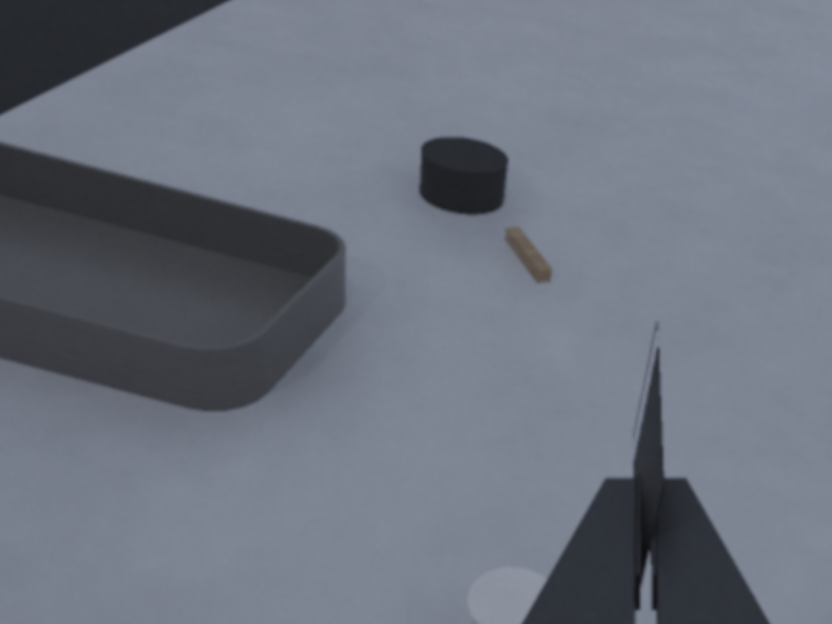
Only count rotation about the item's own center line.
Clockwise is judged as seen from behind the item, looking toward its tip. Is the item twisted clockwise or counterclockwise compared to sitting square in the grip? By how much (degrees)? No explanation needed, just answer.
clockwise, 10 degrees

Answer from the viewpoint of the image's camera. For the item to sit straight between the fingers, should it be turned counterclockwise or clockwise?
counterclockwise

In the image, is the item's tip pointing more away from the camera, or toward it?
away

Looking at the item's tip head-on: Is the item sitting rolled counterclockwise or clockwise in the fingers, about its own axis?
counterclockwise
